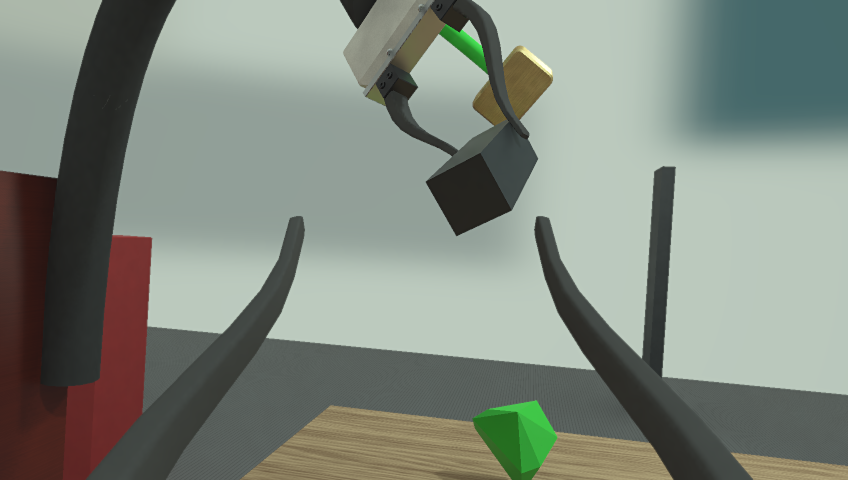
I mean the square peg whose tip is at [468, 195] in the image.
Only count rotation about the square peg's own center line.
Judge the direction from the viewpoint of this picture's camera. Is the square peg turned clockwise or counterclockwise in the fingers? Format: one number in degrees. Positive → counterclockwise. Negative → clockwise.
-21
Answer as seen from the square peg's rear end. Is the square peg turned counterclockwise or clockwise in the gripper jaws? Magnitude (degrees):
counterclockwise, 21°
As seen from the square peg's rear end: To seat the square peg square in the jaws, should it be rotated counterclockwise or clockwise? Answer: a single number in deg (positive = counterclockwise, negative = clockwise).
-21
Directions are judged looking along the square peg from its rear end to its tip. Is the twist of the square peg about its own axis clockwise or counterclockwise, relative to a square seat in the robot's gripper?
counterclockwise
